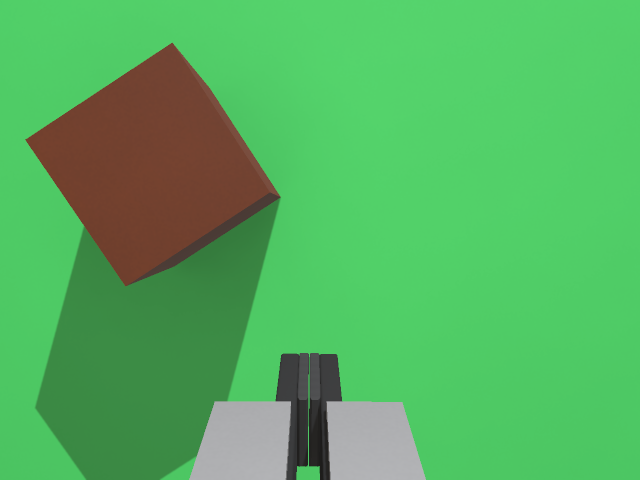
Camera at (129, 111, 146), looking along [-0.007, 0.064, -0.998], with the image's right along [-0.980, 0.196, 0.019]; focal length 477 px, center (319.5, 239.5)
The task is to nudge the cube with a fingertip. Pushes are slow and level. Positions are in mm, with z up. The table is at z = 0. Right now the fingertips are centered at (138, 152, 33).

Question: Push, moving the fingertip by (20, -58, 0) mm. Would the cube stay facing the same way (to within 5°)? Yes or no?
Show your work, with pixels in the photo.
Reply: The push goes from (309, 383) to (176, 163).
In the photo, it goes mostly up.
The center of mass is at (173, 173). Projected to the push's height, it's at (157, 168).
The push's line passes right of the center of mass.
Pushing up, right of the center of mass, turns it counterclockwise.
Answer: No

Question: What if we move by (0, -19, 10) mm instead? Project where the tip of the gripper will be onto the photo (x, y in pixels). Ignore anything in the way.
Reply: (291, 317)

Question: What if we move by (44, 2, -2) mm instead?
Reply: (137, 424)

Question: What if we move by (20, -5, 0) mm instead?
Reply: (224, 380)

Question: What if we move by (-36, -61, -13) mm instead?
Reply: (399, 115)
